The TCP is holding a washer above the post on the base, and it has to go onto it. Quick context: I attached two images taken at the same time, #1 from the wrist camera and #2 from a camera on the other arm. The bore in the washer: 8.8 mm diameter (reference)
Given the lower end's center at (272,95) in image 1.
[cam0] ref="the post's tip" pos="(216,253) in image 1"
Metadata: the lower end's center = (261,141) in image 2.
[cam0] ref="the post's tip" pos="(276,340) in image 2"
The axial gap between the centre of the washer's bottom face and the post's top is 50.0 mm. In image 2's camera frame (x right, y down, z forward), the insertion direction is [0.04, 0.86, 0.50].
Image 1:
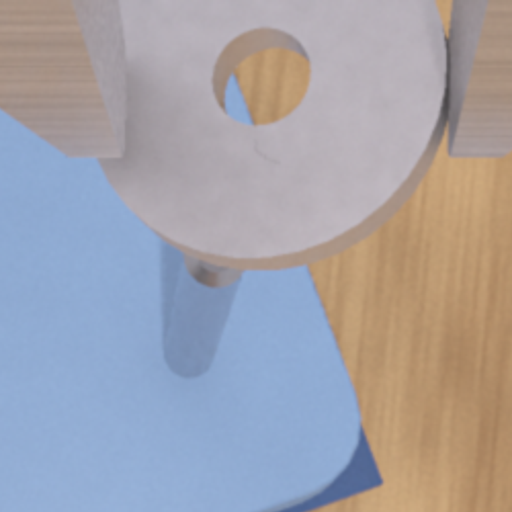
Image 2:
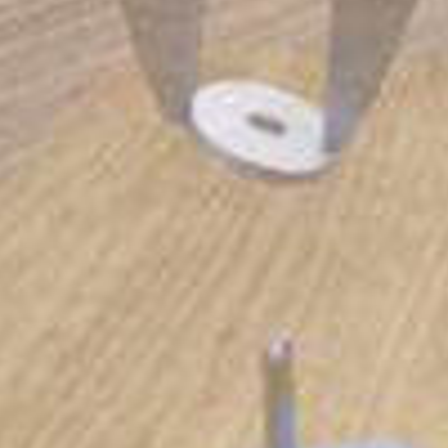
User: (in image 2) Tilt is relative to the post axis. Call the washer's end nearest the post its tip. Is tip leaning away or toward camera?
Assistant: away
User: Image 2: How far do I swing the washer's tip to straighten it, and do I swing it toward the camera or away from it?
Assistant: 5°, toward the camera
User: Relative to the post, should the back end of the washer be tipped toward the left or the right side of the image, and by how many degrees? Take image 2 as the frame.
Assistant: Toward the left side, 19 degrees
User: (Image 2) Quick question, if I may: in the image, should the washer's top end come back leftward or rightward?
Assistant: It should come back 19° leftward.
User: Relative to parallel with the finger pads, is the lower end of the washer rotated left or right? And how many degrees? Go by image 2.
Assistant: Unclear from this view: probably between 48 degrees left and 3 degrees right. I'd look again from closer, or from another side.
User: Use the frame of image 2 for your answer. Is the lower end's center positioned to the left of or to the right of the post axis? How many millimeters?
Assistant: Left, 1.0 mm
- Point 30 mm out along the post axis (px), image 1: (239,168)
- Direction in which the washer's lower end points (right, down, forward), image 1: [0.21, 0.11, 0.97]
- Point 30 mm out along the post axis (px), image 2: (270,225)
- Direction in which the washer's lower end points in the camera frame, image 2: [-0.29, 0.79, 0.54]
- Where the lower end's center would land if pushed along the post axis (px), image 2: (271,339)
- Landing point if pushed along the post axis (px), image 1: (225,255)
